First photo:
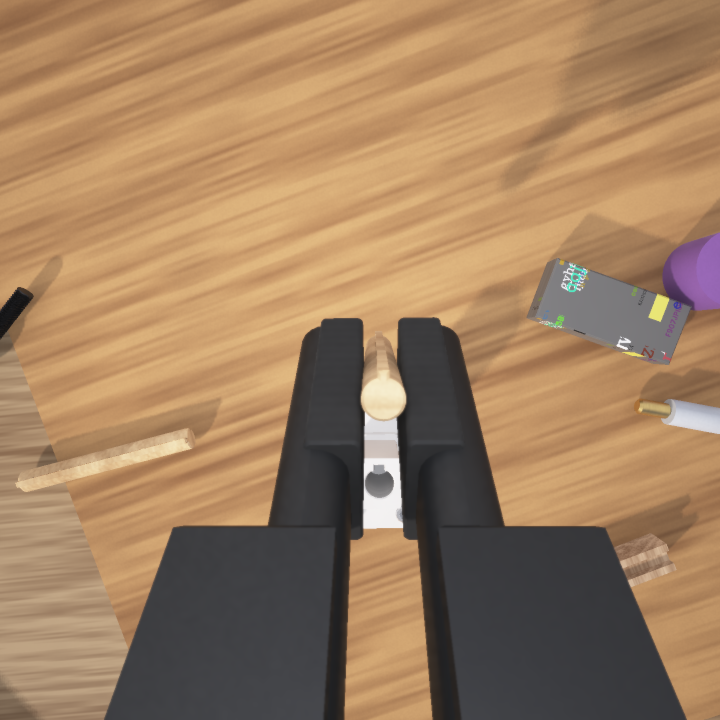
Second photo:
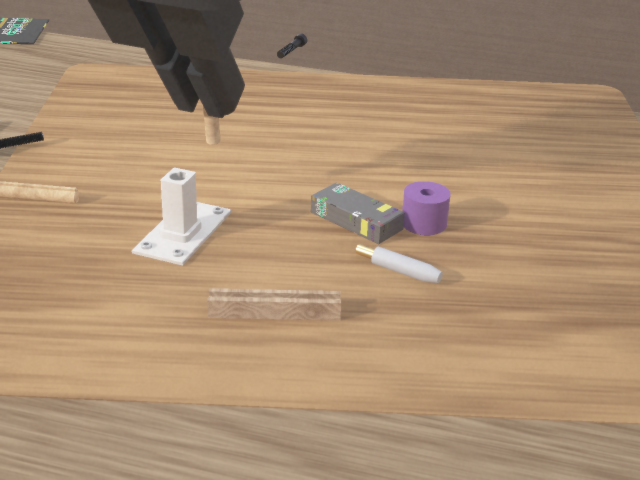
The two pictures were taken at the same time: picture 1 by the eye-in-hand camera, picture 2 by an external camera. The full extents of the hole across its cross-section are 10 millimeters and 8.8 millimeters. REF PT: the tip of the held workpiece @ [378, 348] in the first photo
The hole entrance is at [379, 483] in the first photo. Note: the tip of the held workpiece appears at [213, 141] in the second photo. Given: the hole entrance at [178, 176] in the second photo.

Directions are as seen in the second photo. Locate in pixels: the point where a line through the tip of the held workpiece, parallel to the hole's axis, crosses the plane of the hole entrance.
[213, 144]

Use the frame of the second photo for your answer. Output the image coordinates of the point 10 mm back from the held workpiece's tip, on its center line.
[212, 125]

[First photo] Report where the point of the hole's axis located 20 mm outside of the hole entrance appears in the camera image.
[380, 505]

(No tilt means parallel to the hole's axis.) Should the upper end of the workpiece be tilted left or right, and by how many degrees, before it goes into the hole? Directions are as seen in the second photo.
Right, 3 degrees

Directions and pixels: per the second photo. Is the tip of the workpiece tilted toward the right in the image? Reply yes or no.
yes

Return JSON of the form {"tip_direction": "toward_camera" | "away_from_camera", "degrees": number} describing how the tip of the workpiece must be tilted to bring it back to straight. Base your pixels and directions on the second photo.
{"tip_direction": "toward_camera", "degrees": 6}

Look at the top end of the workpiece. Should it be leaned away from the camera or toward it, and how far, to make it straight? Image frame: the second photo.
Away from the camera, 6 degrees

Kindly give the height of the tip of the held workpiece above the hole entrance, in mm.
1.5

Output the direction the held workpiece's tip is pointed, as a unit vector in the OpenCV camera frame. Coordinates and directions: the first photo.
[0.02, -0.16, 0.99]

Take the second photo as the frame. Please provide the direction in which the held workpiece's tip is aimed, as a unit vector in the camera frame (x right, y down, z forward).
[0.01, 0.79, 0.62]

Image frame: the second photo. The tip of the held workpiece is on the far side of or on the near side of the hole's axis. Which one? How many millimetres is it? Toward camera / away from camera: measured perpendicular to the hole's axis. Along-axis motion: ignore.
35.7 mm to the far side

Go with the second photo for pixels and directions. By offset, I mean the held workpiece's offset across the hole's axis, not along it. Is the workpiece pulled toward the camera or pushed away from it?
pushed

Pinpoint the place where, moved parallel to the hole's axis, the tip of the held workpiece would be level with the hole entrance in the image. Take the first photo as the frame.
[378, 347]

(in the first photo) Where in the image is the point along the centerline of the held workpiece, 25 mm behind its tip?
[379, 362]

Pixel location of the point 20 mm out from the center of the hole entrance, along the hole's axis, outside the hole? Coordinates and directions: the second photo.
[176, 140]

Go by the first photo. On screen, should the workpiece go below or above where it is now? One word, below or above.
below

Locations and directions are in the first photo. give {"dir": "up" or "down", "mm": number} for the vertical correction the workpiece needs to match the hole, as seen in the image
{"dir": "down", "mm": 40.3}
